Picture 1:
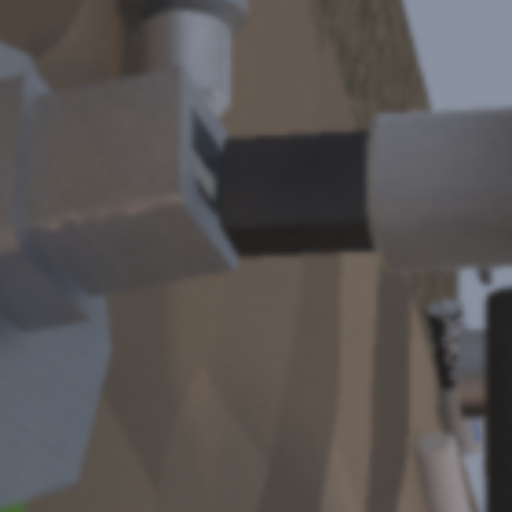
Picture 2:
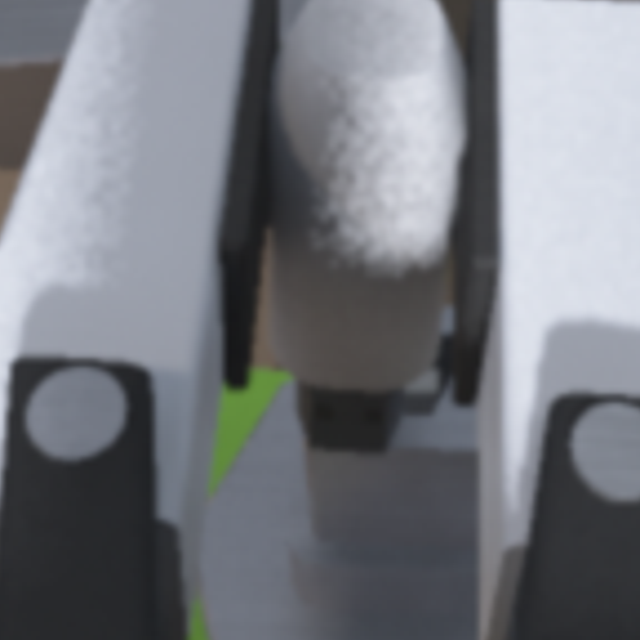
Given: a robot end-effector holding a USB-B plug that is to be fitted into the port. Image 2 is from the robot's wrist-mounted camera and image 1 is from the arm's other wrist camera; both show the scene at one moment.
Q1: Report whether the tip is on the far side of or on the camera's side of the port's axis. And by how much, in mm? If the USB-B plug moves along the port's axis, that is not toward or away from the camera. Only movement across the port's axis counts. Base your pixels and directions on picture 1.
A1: camera's side, 5.6 mm

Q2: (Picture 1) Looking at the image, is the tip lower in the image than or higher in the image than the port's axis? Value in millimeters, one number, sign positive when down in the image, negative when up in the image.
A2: +3.0

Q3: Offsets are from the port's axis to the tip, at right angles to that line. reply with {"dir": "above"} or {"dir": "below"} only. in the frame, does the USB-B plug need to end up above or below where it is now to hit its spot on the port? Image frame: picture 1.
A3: {"dir": "above"}

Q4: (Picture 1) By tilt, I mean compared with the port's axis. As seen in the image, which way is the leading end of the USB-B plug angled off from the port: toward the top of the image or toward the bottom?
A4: top

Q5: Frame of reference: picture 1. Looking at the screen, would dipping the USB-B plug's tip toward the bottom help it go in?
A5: Yes
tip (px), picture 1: (231, 202)
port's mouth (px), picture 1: (209, 169)
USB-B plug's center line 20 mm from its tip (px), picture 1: (478, 189)
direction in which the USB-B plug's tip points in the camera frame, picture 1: [-0.99, 0.06, 0.10]
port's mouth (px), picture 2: (396, 372)
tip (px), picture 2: (349, 408)
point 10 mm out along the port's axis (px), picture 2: (393, 288)
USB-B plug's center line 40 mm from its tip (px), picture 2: (371, 56)
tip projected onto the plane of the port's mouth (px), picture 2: (351, 431)
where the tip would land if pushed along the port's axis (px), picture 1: (196, 208)

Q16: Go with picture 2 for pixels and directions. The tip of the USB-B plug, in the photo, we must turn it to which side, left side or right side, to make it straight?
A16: right
